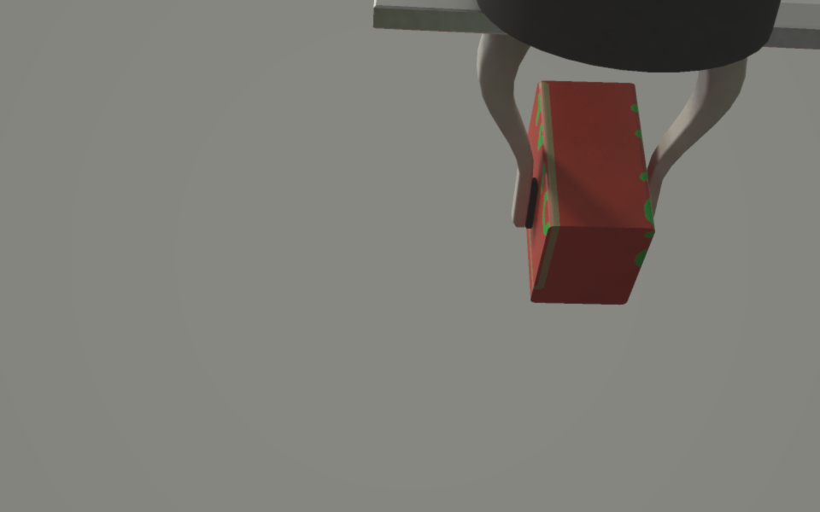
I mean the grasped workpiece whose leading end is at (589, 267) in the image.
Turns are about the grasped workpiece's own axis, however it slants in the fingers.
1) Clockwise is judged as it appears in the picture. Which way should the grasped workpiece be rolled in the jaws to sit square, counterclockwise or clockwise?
clockwise
